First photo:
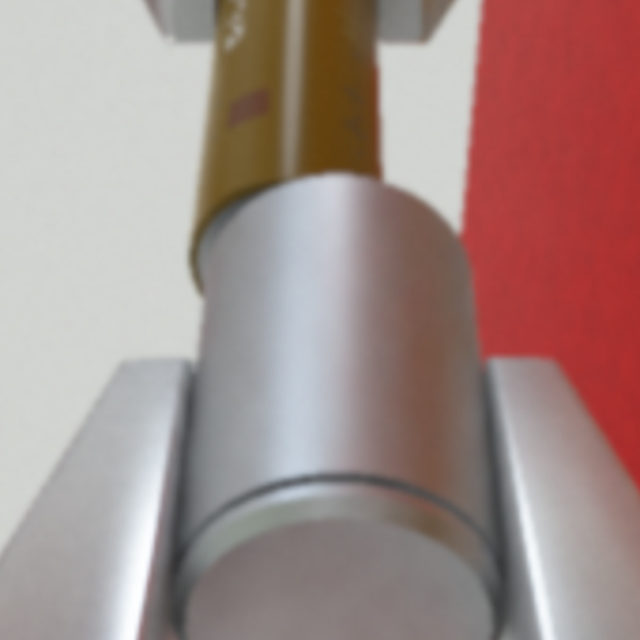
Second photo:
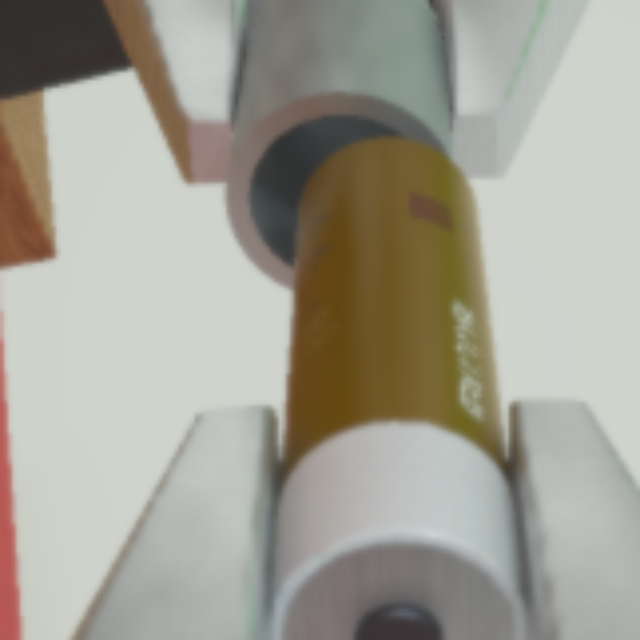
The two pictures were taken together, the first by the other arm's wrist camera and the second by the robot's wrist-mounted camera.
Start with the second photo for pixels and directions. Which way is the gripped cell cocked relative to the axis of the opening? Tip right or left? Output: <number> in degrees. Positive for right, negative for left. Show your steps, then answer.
Tip at [388, 218]
50 mm back along its center line: [395, 510]
If it were straight, that would be at [395, 510]
The difference has a component of 0.0 px left
At about 12.85 px/mm, that's 0.0 / 12.85 = 0.0 mm
Its back end leans asin(0.0 / 50) = 0° that way
Answer: 0
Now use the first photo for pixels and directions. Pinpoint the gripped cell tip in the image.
[287, 265]
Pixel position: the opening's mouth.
[338, 288]
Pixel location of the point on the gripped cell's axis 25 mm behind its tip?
[293, 125]
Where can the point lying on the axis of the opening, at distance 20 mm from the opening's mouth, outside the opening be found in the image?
[338, 169]
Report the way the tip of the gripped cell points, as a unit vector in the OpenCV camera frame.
[0.00, 0.61, -0.79]
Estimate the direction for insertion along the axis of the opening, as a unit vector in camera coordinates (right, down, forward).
[0.00, 0.61, -0.79]
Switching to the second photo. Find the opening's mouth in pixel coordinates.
[342, 200]
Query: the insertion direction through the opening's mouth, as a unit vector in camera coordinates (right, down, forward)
[-0.04, -0.52, 0.85]
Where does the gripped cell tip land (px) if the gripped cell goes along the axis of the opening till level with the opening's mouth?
[388, 201]
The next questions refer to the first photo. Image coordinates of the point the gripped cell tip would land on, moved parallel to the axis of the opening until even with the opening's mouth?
[286, 290]
